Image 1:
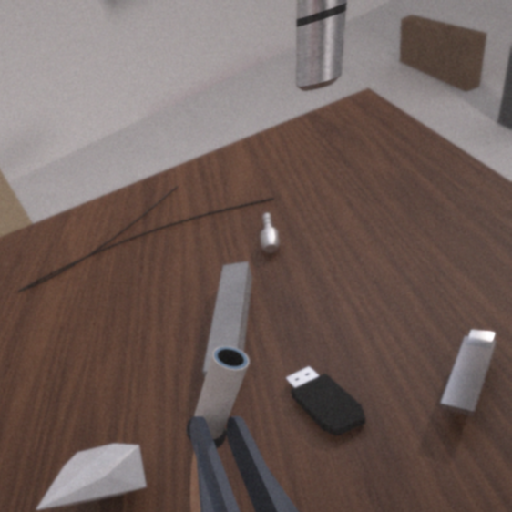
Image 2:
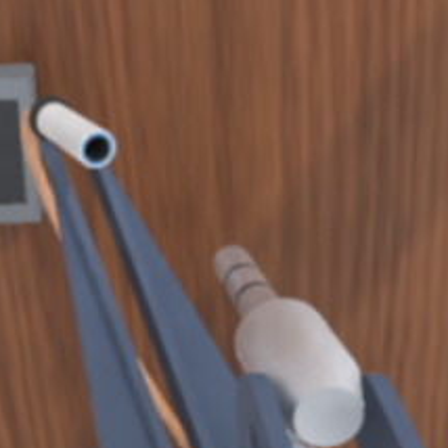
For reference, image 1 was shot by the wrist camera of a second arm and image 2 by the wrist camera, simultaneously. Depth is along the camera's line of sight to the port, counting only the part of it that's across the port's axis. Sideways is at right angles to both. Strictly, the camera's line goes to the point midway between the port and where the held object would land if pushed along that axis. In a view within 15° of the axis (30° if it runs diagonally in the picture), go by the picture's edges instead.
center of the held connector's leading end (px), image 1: (318, 86)
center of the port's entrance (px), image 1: (230, 357)
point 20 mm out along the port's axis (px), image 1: (250, 297)
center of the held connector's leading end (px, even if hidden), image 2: (230, 260)
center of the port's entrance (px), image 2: (97, 149)
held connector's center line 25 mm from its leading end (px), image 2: (270, 324)
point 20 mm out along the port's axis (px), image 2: (132, 171)
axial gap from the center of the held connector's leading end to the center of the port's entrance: 63.9 mm
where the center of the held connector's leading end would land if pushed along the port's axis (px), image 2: (92, 163)
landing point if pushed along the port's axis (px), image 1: (225, 365)

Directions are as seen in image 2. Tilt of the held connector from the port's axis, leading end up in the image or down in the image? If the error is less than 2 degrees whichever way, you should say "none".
none

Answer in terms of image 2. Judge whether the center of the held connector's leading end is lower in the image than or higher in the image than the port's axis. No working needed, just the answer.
lower

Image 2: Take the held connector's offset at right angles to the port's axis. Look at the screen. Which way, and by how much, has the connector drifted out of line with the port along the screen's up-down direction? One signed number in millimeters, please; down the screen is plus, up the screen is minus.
+3.6 mm

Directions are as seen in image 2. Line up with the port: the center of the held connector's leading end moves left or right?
right

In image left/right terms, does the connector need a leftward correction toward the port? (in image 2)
No

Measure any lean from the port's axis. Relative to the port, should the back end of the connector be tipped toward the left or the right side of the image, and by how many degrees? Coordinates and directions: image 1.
Toward the right side, 17 degrees
